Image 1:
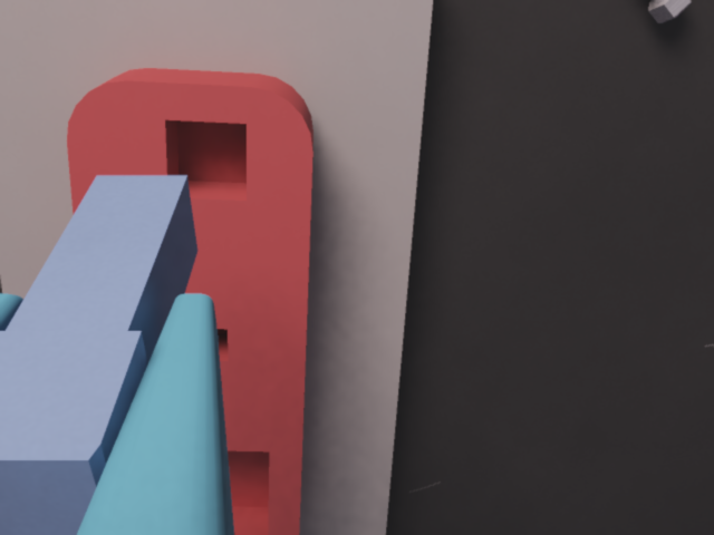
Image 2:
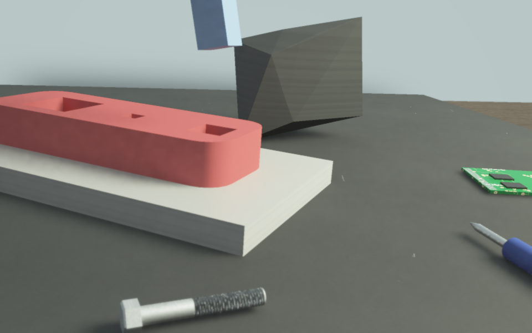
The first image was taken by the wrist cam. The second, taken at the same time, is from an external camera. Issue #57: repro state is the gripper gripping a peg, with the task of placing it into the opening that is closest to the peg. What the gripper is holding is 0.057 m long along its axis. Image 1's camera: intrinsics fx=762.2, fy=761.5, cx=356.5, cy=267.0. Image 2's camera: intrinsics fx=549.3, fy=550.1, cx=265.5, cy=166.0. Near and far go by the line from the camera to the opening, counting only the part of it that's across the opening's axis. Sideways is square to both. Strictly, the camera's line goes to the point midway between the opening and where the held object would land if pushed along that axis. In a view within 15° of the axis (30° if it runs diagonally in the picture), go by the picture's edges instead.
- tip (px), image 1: (149, 214)
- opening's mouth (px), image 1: (206, 161)
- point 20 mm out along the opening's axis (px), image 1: (190, 189)
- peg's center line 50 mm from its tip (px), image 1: (40, 466)
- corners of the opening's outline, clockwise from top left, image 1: (165, 119), (246, 123), (246, 200), (167, 197)
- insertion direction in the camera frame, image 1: [-0.04, -0.37, 0.93]
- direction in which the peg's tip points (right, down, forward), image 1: [0.00, -0.57, 0.82]
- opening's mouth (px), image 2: (212, 129)
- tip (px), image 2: (220, 47)
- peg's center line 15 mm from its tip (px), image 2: (214, 10)
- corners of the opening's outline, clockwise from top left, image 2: (186, 130), (205, 123), (237, 129), (219, 135)
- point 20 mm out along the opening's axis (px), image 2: (214, 81)
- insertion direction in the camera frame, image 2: [-0.07, 0.96, 0.28]
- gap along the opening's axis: 33.4 mm
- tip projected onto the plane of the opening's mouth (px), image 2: (216, 127)
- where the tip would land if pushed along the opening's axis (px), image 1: (184, 161)
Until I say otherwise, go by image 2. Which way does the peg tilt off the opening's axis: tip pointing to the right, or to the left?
right
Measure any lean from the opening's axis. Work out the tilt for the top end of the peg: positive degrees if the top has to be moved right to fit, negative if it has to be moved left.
+11°
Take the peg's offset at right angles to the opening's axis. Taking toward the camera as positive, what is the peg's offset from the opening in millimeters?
-3.9 mm
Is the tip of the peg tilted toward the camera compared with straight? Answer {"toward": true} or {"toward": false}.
{"toward": true}
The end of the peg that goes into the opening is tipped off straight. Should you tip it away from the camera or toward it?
away
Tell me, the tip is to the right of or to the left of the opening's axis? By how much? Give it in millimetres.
right, 1.8 mm
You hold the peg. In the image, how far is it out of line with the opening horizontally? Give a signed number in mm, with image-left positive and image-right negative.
-1.8 mm
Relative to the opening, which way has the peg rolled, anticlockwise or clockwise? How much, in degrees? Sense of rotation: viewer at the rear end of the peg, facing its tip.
anticlockwise, 4 deg
